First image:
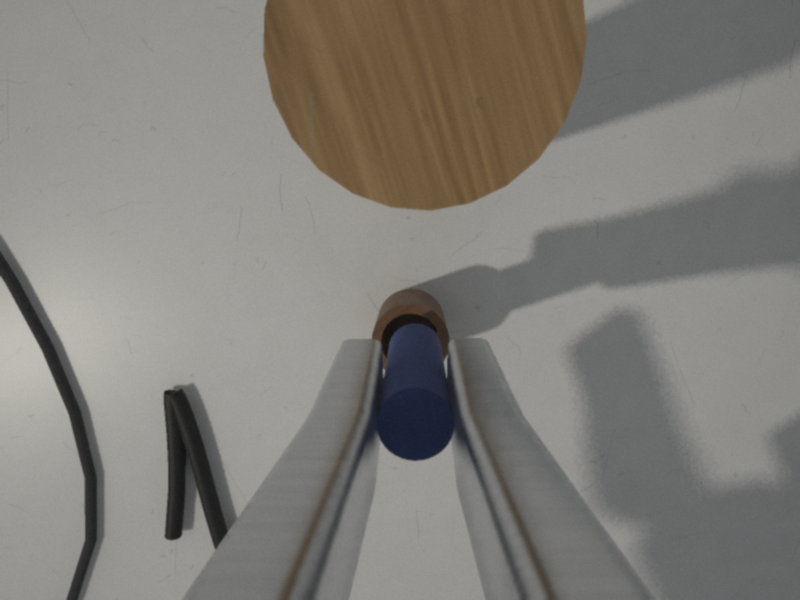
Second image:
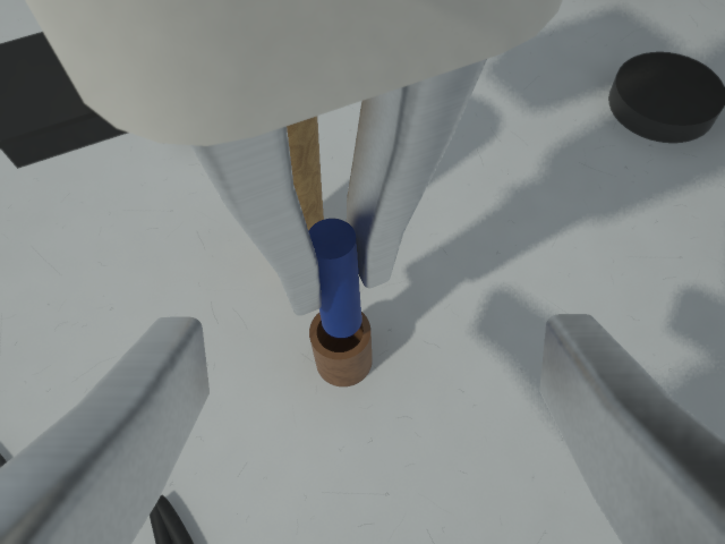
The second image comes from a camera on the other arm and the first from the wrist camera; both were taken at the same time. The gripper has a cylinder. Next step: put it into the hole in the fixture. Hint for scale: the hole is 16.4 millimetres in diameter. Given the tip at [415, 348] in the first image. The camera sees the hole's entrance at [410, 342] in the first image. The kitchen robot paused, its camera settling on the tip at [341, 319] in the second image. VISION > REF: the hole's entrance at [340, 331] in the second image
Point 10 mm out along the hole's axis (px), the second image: [338, 317]
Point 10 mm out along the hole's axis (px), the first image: [410, 352]
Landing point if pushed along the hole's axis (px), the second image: [343, 329]
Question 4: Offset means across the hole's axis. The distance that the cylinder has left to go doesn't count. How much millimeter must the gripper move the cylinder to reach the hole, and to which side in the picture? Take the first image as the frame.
1.2 mm to the left
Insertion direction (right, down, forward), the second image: [0.03, 0.52, 0.86]
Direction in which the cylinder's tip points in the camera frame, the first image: [0.02, -0.20, 0.98]
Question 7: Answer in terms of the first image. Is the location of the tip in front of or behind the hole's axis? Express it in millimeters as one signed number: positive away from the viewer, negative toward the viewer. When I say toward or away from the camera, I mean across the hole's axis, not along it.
-0.3
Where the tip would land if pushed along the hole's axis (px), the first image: [415, 341]
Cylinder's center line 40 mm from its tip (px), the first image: [415, 407]
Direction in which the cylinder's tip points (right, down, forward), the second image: [0.03, 0.52, 0.86]
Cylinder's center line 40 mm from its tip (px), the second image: [333, 254]
